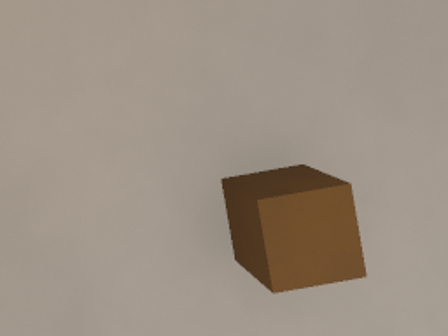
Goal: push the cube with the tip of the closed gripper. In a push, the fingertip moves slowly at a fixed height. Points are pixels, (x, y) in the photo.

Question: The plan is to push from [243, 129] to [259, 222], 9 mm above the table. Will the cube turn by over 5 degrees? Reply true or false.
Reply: true

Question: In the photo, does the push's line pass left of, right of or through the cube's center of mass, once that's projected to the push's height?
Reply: Left of it

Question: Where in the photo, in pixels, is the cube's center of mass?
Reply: [289, 224]

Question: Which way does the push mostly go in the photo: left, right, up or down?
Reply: down
